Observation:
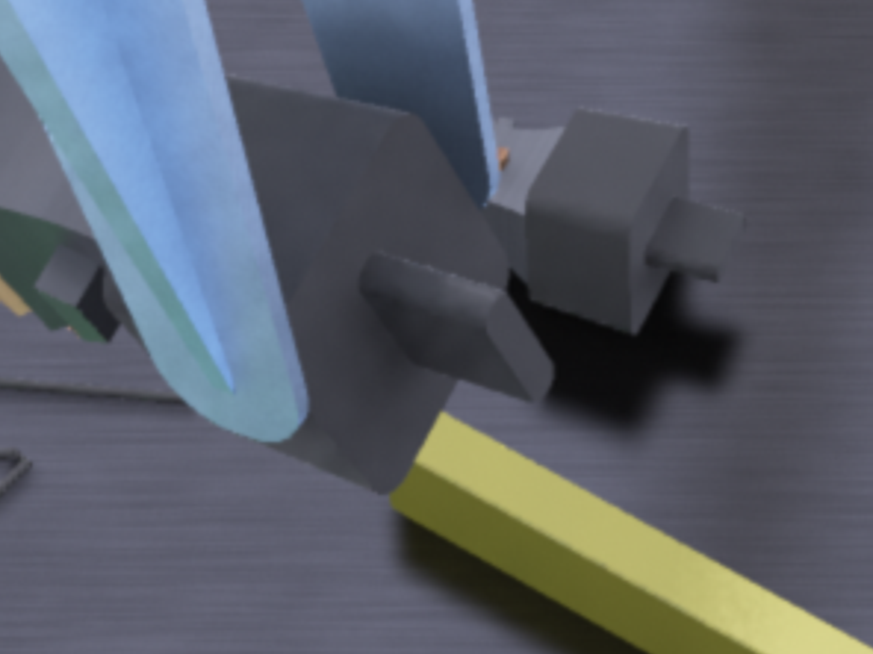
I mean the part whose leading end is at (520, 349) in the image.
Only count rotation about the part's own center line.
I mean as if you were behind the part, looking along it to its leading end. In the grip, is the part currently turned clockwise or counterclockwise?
clockwise

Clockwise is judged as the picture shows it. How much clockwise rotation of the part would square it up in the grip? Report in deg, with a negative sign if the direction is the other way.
17

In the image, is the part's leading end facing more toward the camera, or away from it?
toward

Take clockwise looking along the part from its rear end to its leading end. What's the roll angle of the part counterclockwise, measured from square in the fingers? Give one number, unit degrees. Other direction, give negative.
-17

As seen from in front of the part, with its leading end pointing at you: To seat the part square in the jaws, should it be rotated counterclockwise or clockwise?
clockwise
